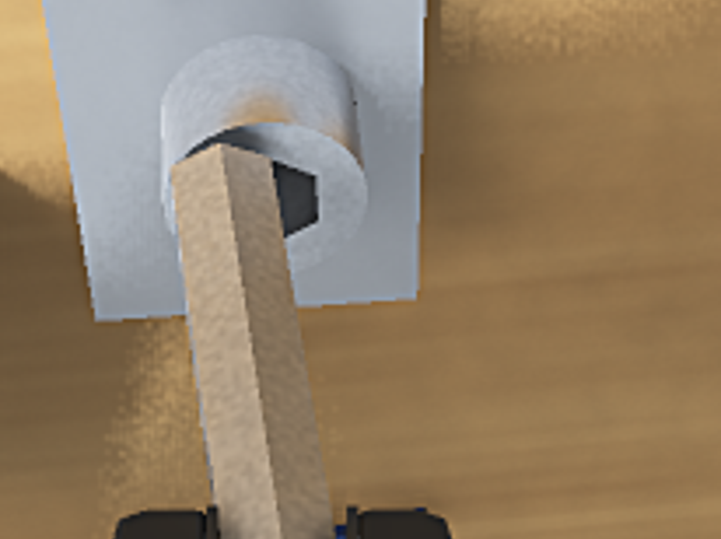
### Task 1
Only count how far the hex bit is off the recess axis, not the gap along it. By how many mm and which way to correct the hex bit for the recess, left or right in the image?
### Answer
3.3 mm right

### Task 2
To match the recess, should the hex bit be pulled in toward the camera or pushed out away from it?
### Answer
Pushed out

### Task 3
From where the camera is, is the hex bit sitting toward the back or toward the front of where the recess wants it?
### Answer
front

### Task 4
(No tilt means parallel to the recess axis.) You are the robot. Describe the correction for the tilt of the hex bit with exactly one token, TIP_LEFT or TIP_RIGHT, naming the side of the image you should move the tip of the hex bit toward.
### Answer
TIP_RIGHT

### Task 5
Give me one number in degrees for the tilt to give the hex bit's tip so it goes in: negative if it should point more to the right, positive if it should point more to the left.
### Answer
-4°

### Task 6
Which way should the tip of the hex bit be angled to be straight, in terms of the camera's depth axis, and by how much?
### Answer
Away from the camera, 10°

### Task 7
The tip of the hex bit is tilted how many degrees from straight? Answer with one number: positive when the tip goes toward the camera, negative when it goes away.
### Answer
+10°
